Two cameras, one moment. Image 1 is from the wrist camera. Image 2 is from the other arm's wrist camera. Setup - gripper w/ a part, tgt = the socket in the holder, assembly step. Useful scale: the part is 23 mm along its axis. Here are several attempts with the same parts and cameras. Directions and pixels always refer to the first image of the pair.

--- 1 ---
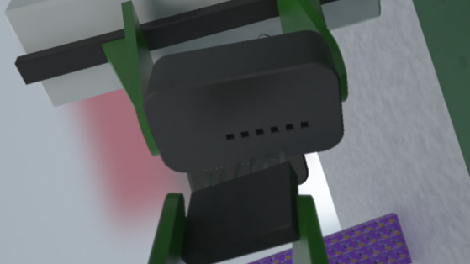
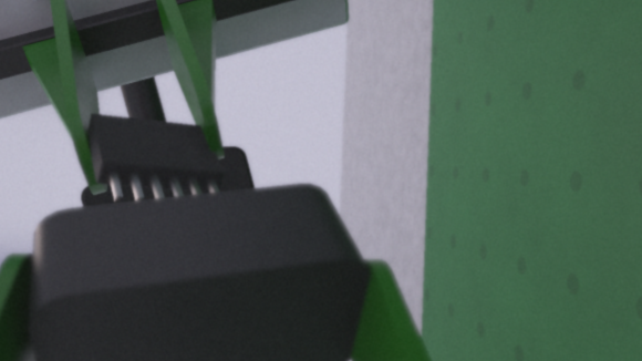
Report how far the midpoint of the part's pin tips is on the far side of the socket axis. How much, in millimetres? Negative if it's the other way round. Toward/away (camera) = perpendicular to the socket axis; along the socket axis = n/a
1
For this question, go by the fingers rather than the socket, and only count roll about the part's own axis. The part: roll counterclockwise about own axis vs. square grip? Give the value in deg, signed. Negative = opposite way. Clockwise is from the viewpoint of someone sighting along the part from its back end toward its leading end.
27
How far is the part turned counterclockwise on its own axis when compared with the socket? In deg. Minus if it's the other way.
15
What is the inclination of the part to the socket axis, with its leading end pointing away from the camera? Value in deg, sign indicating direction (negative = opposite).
1
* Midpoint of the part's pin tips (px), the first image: (245, 161)
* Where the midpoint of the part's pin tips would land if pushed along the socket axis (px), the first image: (244, 135)
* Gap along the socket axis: 9 mm

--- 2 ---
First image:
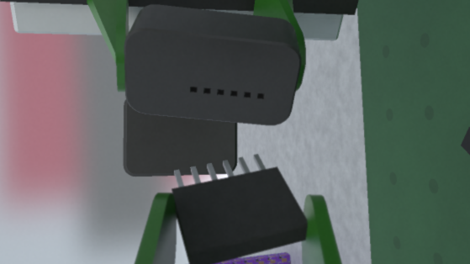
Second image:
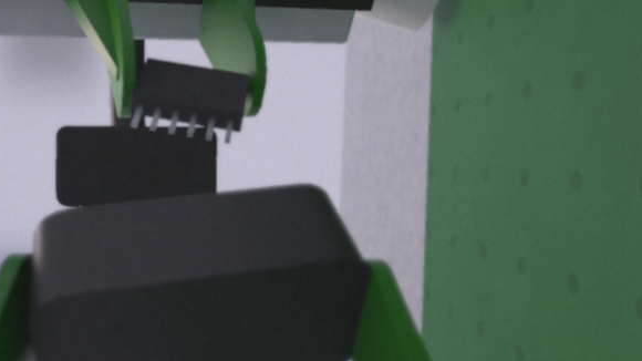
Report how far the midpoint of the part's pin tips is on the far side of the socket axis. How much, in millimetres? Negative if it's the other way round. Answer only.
2
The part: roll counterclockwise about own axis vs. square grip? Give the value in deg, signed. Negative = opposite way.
0
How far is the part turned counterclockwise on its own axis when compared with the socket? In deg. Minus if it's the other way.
6
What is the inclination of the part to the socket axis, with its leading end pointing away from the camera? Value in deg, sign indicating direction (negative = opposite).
0
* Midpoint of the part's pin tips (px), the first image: (217, 163)
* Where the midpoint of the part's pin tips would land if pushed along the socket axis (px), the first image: (222, 98)
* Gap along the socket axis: 26 mm

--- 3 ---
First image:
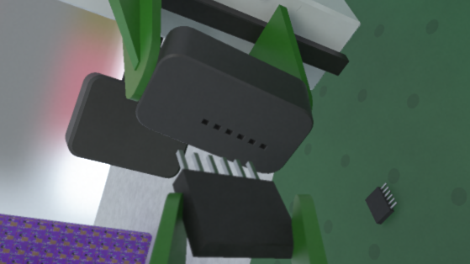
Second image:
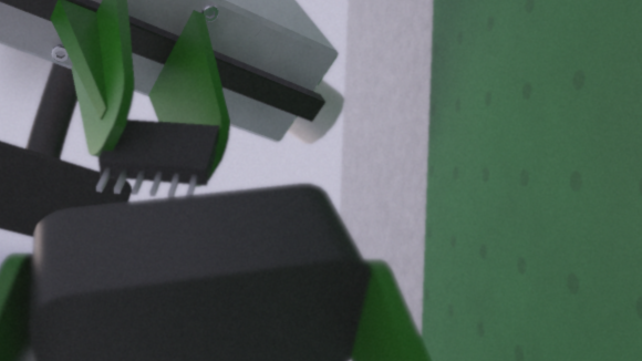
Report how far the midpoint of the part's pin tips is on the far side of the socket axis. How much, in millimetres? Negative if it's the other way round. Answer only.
-12
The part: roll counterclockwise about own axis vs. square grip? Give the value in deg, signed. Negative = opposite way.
-31
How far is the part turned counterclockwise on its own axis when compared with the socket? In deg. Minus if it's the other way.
-2
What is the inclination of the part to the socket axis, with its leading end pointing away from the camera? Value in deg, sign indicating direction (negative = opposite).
-7
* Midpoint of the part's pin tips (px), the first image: (215, 157)
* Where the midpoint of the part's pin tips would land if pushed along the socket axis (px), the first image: (220, 96)
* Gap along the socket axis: 24 mm

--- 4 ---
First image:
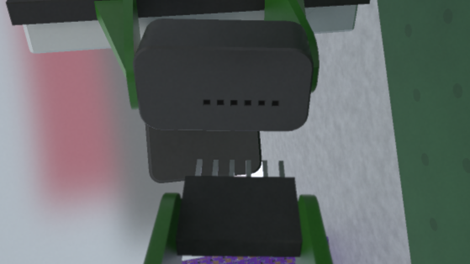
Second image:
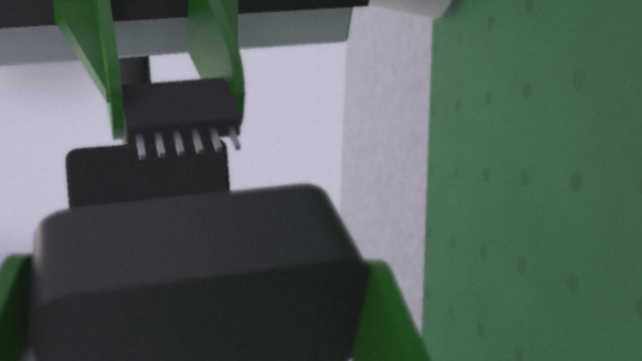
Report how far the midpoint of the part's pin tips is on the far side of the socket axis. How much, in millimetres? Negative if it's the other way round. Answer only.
0
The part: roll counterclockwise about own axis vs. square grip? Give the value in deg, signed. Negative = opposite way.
0
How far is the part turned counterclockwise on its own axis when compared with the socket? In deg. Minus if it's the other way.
0
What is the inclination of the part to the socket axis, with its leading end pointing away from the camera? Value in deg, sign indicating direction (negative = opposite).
0
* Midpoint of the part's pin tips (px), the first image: (240, 161)
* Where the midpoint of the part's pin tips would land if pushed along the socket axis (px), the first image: (241, 103)
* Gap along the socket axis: 22 mm

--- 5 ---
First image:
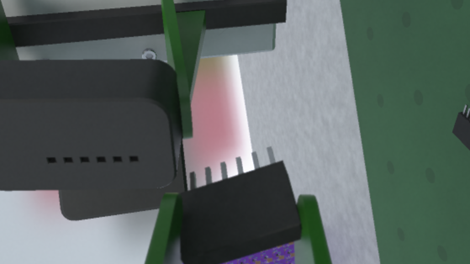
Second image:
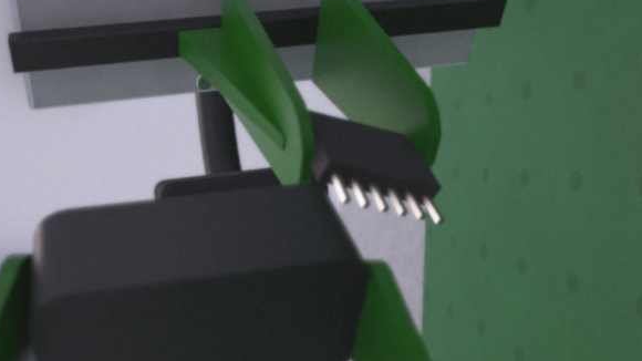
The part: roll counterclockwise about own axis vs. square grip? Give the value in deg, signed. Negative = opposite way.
19
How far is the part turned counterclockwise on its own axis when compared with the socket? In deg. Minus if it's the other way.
18
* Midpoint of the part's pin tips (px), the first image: (230, 161)
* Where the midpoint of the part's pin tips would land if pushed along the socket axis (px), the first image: (230, 158)
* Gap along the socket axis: 1 mm
